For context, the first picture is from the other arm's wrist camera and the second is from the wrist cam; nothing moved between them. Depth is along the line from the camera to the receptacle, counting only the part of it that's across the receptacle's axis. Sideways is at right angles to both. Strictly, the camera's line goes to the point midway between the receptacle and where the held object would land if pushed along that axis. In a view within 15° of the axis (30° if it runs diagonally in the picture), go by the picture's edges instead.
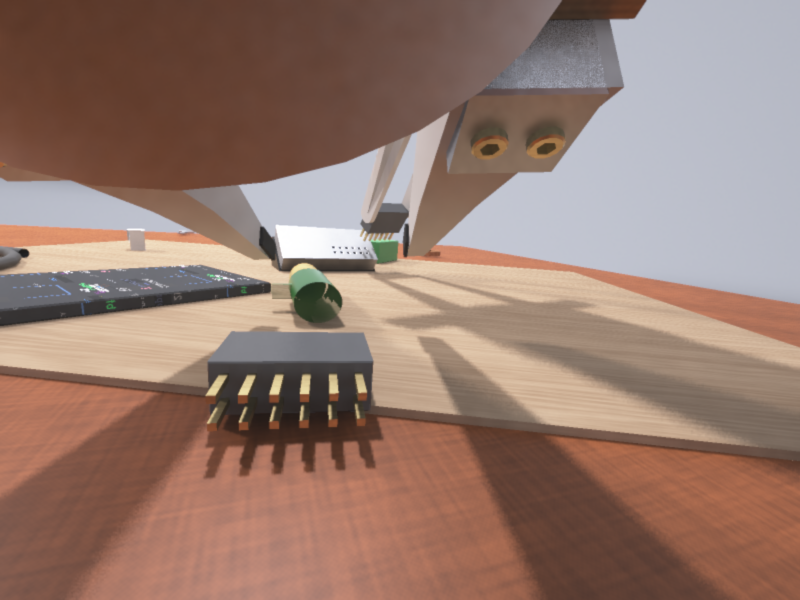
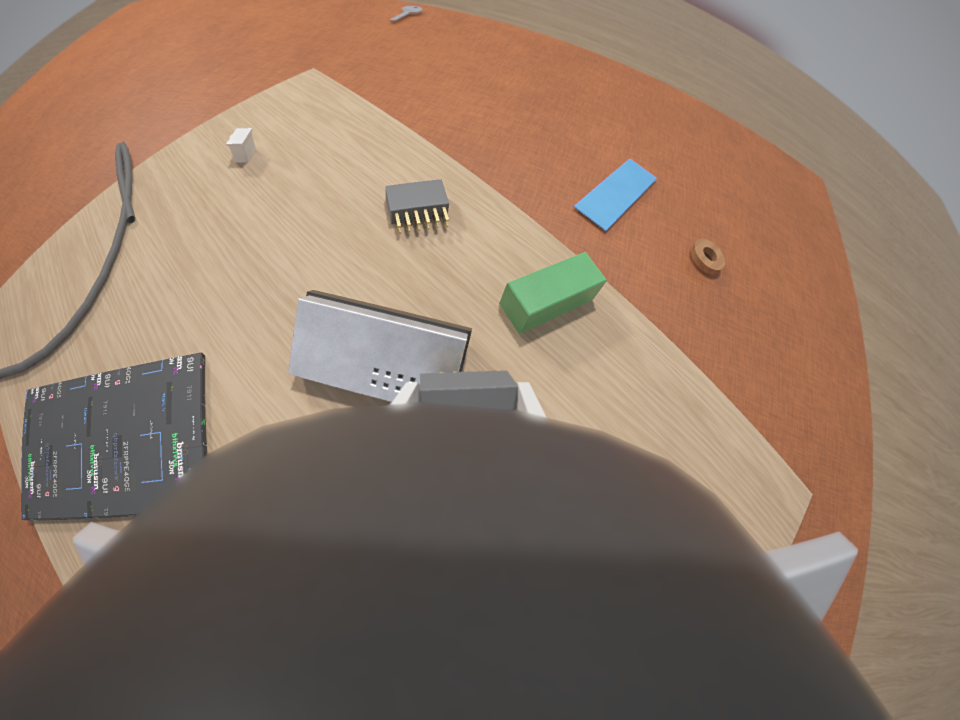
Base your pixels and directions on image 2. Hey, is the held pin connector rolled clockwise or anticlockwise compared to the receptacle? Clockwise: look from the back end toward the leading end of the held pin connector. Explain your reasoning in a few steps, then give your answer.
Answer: Across its leading end, its midline runs from [426, 380] to [496, 378]
Matched to the receptacle, that would run from [427, 372] to [495, 386]
So it's rolled about 14° anticlockwise
Answer: Anticlockwise
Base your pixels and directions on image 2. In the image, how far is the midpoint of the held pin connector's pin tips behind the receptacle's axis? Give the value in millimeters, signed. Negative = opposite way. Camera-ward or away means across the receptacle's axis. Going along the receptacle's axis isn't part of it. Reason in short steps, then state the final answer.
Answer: Image 2: leading end at [461, 379], receptacle at [405, 384]
Image 1: leading end at [375, 238], receptacle at [350, 250]
Let g be the gap along the axis, d the offset away from image 2's camera, and s the offset to the right in image 2
s ≈ 20.3 mm
In image 2 it looks -12.1 mm out along the axis: 0.35 g + 0.92 d - 0.16 s = -12.1
In image 1 it looks 15.3 mm out along the axis: 0.77 g - 0.6 d + 0.24 s = 15.3
Solving: g = 4.7 mm, d = -11.4 mm
Answer: -11.4
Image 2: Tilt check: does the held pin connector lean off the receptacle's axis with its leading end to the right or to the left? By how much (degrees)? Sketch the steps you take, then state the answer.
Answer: Leading end at [461, 379]
20 mm back along its center line: [467, 396]
If it were straight, that would be at [459, 396]
The difference has a component of 6.9 px to the right
At about 2.95 px/mm, that's 6.9 / 2.95 = 2.3 mm
Its back end leans asin(2.3 / 20) = 7° that way, so its leading end points to the left
Answer: 7 deg left
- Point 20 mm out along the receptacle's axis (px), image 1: [357, 229]
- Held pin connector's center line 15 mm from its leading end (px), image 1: [383, 222]
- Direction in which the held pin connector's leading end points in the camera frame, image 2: [-0.13, -0.23, 0.96]
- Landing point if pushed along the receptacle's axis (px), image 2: [462, 376]
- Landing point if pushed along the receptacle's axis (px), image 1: [373, 242]
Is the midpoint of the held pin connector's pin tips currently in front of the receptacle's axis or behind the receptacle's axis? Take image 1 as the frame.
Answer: Behind
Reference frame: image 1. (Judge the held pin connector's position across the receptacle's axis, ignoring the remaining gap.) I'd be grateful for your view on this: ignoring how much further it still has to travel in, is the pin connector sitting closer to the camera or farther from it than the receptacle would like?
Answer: farther
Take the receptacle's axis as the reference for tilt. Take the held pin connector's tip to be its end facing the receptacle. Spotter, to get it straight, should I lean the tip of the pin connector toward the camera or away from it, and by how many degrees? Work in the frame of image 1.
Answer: Away from the camera, 6°
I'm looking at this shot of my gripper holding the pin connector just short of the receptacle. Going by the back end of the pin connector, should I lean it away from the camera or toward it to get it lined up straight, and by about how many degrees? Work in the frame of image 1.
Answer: Toward the camera, 6°
